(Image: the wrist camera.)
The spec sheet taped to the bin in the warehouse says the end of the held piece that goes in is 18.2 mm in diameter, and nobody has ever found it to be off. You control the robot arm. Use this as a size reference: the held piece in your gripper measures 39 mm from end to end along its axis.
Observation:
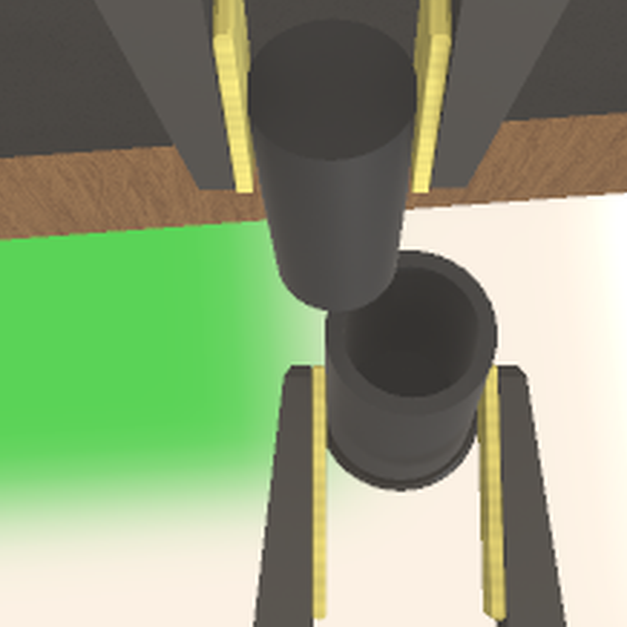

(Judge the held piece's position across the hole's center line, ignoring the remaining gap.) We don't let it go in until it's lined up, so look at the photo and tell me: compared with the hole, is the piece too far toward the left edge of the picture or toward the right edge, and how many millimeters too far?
Toward the left edge, 10.8 mm

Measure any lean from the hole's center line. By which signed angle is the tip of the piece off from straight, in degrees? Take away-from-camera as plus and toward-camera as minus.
-7°

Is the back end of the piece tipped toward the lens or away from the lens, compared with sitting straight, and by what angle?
Away from the lens, 7°

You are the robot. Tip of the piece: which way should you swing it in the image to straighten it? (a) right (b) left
b

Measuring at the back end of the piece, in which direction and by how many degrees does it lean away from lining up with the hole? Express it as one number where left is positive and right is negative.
+2°

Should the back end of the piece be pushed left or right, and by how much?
Right, 2°

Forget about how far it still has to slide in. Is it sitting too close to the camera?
No

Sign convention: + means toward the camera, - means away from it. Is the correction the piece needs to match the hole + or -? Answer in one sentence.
The correction is +.

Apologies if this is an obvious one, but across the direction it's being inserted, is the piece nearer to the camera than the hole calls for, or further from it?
further
